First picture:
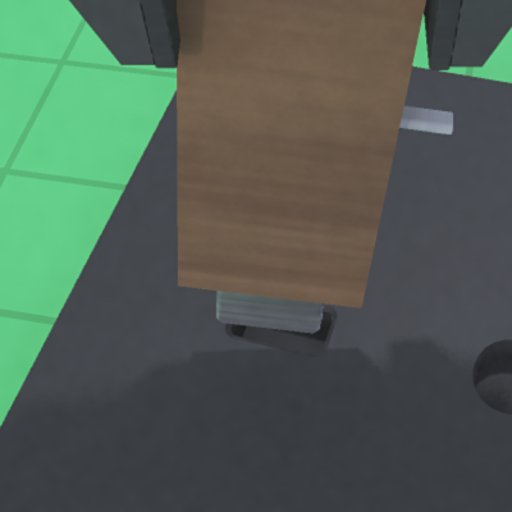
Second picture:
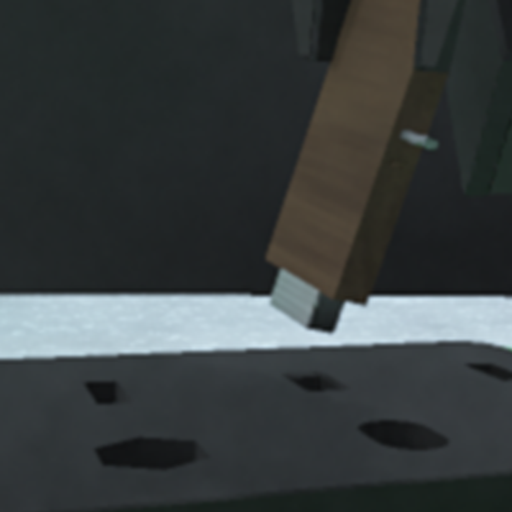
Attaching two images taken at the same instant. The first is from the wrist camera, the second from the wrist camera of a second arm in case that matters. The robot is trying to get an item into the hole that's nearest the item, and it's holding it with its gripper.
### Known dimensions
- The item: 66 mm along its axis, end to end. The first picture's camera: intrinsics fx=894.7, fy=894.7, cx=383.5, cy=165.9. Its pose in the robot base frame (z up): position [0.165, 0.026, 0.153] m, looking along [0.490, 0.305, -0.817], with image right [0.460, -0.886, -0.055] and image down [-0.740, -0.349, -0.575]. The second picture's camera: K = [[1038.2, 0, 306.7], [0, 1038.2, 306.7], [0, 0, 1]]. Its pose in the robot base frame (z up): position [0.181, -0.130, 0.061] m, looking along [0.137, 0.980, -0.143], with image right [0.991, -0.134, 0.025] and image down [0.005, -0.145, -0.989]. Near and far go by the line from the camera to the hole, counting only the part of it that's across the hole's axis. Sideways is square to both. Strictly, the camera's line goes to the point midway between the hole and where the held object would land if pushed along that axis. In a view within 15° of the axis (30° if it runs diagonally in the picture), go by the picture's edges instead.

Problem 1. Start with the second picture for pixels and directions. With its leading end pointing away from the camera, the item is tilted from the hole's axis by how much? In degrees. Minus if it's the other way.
+2
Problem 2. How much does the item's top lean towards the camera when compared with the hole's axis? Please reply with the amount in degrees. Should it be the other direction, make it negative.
+2
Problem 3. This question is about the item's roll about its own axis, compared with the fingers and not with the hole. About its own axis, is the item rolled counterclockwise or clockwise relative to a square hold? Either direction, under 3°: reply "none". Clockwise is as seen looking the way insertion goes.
Clockwise
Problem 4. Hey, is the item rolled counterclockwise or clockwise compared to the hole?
Counterclockwise
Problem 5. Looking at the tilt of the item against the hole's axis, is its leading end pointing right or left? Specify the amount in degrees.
Left, 17°
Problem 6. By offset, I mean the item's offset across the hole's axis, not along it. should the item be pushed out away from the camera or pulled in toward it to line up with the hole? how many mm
pushed out away from the camera, 3.0 mm
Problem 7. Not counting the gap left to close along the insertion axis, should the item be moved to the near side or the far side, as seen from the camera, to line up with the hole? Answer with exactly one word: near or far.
far
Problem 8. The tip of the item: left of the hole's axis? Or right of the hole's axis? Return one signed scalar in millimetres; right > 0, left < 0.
-3.2
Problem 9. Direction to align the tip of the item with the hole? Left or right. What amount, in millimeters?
Right, 3.2 mm
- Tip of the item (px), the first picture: (270, 310)
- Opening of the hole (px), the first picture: (281, 321)
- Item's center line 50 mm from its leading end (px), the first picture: (298, 41)
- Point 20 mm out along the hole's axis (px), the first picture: (261, 264)
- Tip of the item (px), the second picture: (301, 319)
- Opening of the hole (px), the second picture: (315, 381)
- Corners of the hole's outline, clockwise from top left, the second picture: (284, 374), (319, 372), (347, 388), (310, 390)
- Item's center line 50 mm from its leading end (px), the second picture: (383, 78)
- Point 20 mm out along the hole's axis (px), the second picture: (317, 284)
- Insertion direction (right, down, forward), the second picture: [-0.03, 0.99, 0.14]
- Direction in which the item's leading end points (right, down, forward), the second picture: [-0.32, 0.93, 0.17]
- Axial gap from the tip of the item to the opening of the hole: 13.3 mm
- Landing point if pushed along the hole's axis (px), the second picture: (299, 383)
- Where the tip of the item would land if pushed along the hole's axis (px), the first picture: (283, 345)
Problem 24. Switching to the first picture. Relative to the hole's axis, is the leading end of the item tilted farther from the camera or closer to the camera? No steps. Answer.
Closer
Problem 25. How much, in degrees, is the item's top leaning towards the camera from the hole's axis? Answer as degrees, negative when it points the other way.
-8
